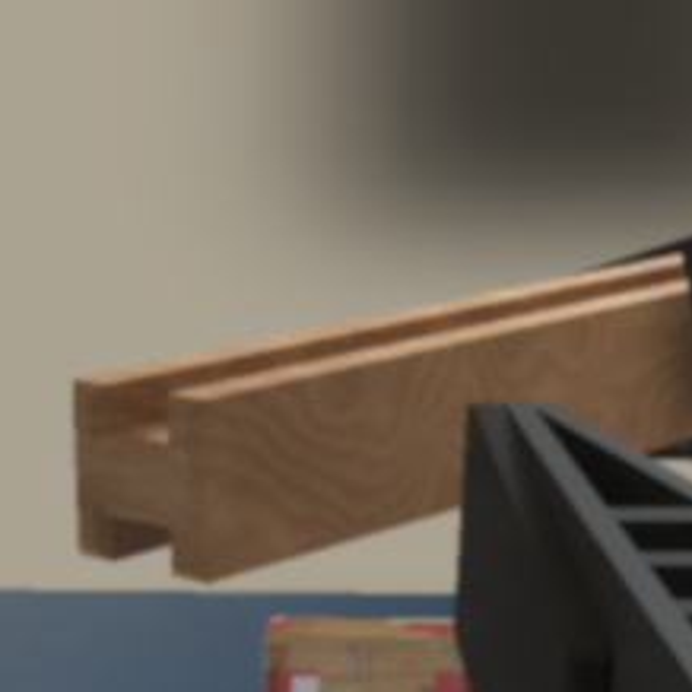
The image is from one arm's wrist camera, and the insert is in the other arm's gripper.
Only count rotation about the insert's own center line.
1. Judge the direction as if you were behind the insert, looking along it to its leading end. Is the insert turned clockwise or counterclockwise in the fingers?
counterclockwise
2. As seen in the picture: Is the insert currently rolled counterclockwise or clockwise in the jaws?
clockwise
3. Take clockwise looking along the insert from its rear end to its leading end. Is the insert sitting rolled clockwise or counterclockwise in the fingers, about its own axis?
counterclockwise
